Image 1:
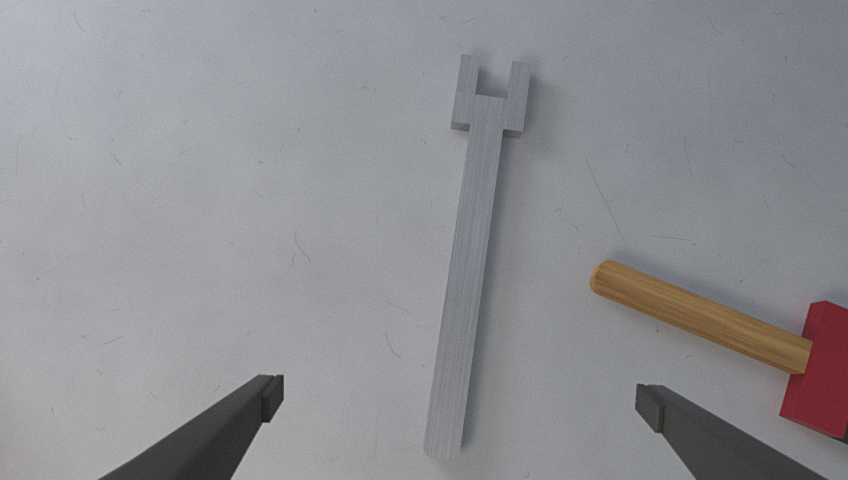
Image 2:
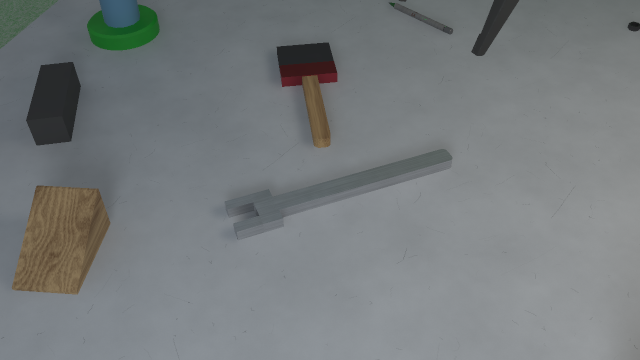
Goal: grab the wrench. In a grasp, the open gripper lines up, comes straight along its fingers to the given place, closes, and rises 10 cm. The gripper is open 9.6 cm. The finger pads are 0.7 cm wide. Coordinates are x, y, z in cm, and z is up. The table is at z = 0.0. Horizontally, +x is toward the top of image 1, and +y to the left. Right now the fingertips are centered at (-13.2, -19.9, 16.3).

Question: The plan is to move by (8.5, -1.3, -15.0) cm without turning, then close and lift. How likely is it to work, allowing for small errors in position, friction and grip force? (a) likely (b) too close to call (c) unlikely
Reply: b
